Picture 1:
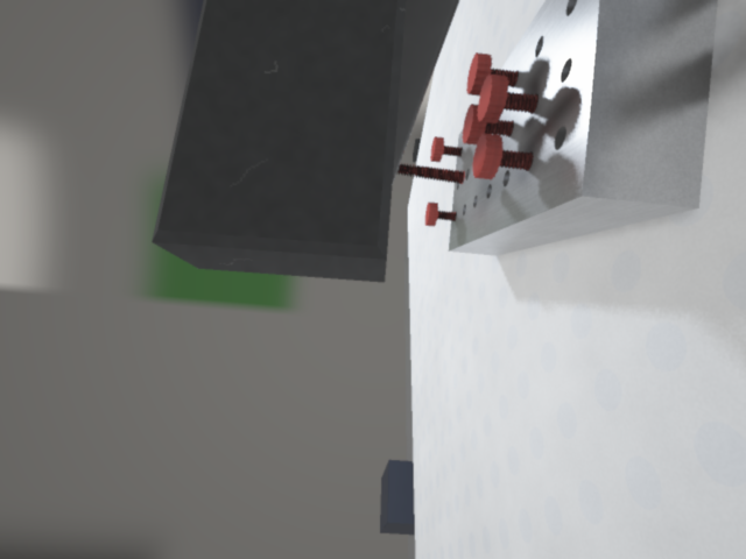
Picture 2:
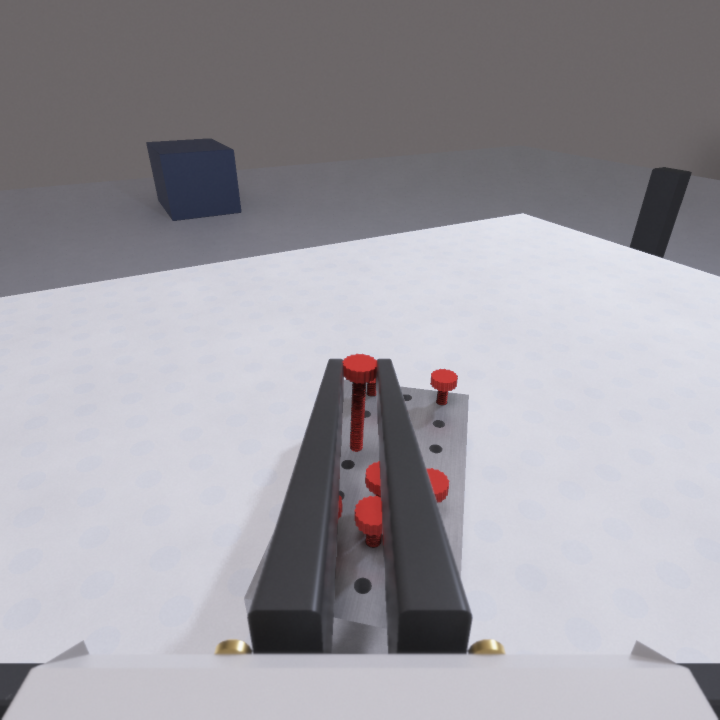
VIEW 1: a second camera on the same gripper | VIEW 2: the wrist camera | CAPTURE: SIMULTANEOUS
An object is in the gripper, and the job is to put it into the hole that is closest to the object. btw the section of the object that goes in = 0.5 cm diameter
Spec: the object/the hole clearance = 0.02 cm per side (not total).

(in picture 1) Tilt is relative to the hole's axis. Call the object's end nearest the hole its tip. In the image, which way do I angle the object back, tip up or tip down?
Tip up
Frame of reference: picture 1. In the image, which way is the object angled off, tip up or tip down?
Tip down
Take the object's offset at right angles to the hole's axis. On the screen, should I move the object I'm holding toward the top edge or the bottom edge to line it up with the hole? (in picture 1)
bottom
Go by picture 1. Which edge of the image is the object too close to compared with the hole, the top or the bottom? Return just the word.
top
